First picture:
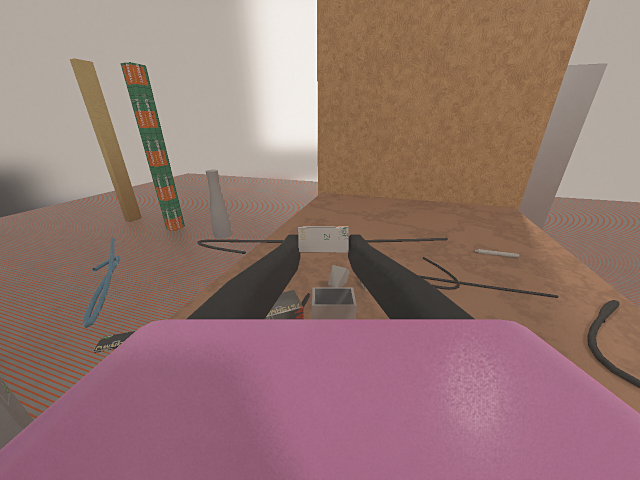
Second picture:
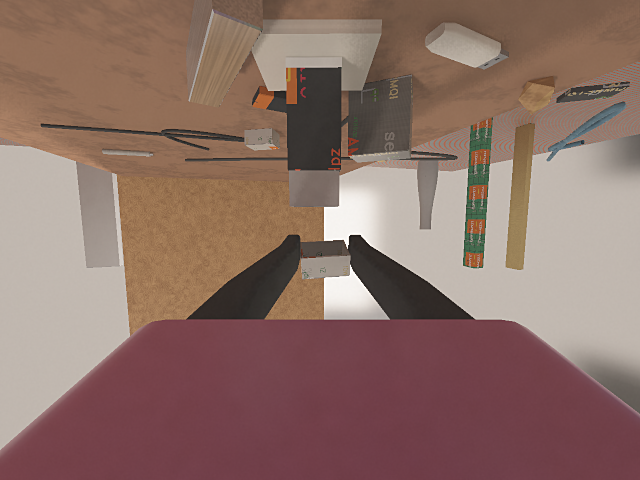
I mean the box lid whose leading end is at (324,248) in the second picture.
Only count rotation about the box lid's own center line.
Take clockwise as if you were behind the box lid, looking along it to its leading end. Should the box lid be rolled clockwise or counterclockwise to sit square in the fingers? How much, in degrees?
6° counterclockwise
